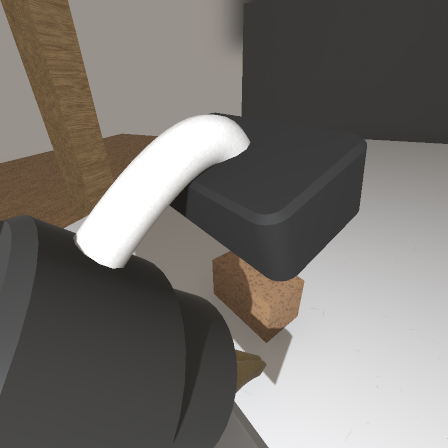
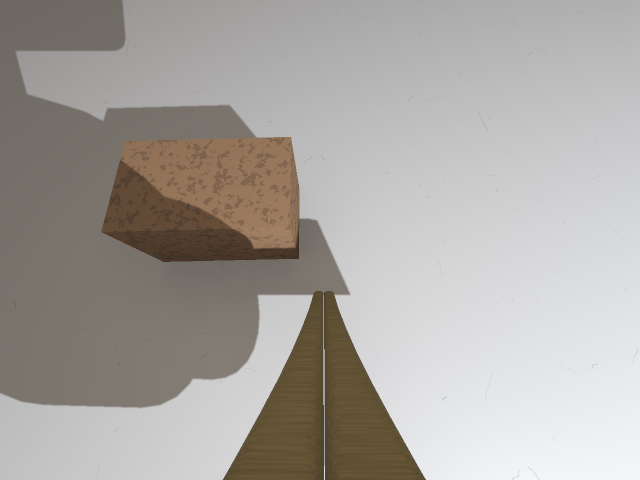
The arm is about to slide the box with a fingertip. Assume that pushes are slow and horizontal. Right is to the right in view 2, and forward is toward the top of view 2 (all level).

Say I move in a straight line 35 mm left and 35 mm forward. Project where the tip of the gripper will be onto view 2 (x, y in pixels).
(247, 221)

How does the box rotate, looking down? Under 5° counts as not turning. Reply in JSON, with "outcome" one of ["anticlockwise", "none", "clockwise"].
{"outcome": "anticlockwise"}

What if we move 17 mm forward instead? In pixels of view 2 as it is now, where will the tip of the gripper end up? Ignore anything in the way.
(323, 259)

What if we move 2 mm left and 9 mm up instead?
(319, 295)
